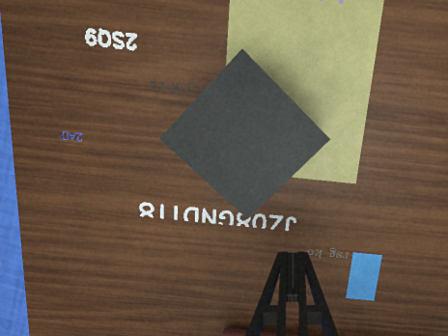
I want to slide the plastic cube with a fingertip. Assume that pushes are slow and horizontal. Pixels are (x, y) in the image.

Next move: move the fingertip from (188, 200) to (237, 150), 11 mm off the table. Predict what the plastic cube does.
It slides along with almost no turn.
